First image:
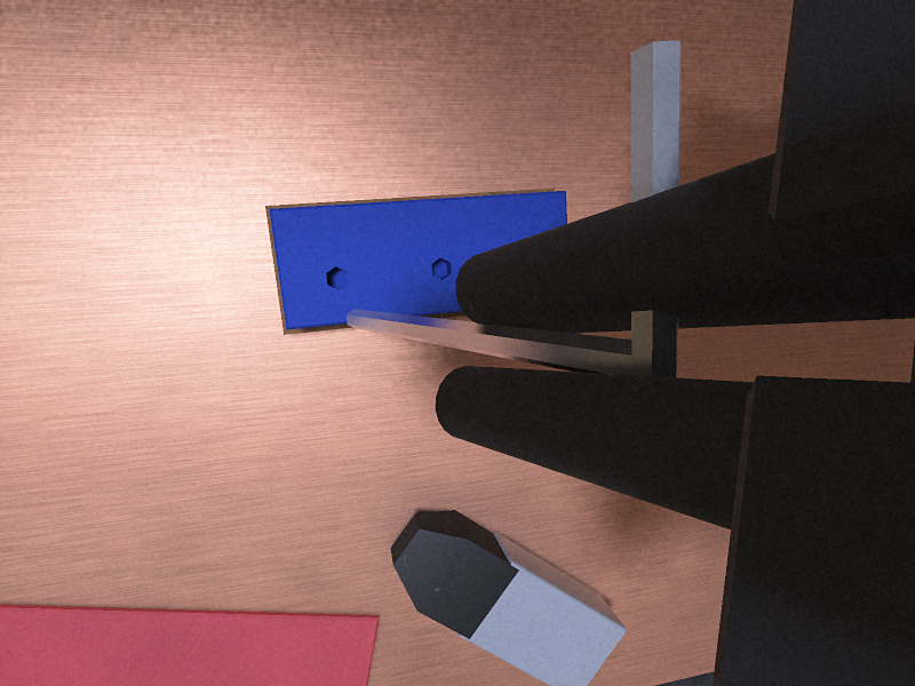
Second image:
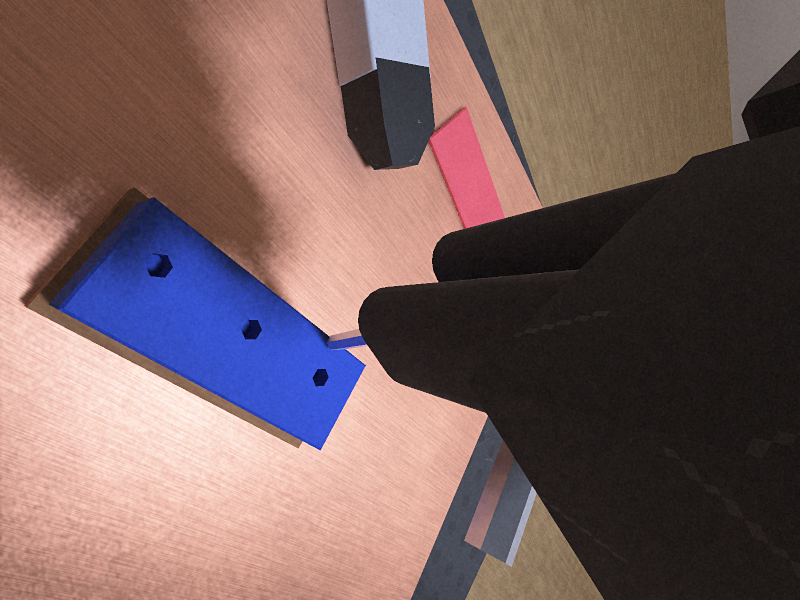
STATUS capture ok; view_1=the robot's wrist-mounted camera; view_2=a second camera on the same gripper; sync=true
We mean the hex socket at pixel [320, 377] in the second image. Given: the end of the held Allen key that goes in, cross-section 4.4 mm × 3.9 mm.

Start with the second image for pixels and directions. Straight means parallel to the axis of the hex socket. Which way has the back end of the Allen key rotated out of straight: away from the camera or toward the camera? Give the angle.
Toward the camera, 19°
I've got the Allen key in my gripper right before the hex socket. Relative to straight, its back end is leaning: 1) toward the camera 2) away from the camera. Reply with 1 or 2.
1
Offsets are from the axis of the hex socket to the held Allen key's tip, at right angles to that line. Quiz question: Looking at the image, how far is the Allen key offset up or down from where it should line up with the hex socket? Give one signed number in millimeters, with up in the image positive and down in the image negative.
+9.8 mm
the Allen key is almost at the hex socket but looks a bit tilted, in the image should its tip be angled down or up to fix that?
its tip should be angled up.
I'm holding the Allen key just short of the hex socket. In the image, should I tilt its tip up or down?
Up
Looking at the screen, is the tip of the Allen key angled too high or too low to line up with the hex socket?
Too low
